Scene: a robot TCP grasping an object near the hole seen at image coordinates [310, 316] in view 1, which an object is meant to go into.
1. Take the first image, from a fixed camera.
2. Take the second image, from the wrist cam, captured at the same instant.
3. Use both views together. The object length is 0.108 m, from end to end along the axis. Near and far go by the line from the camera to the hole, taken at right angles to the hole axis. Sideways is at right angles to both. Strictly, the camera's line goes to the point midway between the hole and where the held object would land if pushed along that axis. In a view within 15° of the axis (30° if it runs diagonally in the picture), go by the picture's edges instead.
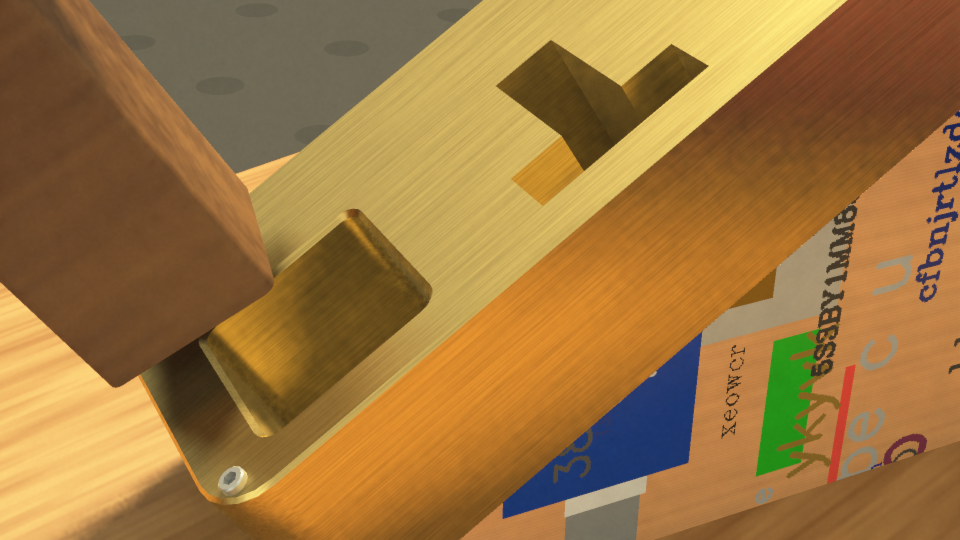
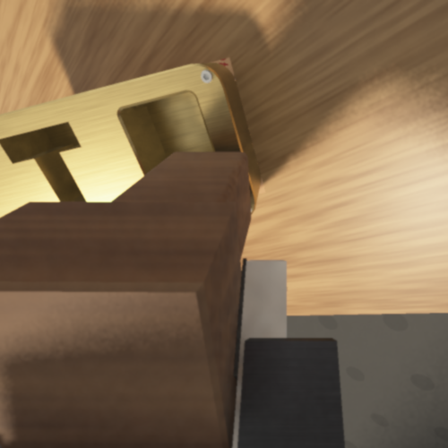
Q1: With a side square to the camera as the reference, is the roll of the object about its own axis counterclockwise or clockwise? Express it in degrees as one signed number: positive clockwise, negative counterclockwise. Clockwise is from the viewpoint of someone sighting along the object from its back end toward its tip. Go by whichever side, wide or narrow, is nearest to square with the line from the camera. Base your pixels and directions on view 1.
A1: 17.9

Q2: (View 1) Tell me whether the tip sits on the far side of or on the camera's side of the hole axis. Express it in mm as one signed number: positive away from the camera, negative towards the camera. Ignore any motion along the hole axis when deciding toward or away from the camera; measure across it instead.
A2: 23

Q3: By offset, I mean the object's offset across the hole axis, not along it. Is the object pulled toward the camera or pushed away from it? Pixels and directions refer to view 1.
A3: pushed

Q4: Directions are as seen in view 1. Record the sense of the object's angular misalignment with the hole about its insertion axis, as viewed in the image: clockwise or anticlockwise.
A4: clockwise

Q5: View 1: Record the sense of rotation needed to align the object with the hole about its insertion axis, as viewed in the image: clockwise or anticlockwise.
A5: anticlockwise

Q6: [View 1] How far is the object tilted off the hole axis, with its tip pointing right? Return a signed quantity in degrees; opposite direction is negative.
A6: -0.3

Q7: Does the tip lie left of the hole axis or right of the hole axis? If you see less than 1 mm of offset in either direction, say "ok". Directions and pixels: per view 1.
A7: left

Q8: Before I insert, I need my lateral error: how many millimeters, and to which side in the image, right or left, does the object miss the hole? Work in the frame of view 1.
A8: 12 mm, left
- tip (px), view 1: [181, 282]
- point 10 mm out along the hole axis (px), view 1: [276, 277]
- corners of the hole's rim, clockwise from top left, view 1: [199, 334], [350, 208], [432, 296], [264, 438]
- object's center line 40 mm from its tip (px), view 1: [28, 121]
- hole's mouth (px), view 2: [170, 142]
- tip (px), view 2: [213, 189]
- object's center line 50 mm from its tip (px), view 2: [182, 240]
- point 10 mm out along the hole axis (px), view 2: [163, 147]
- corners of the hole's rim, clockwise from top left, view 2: [116, 110], [192, 91], [219, 171], [150, 186]
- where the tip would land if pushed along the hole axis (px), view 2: [216, 184]
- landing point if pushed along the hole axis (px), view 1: [204, 306]

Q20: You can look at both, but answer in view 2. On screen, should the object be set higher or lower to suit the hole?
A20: higher

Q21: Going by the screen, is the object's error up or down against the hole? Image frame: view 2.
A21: The error is down on the screen.
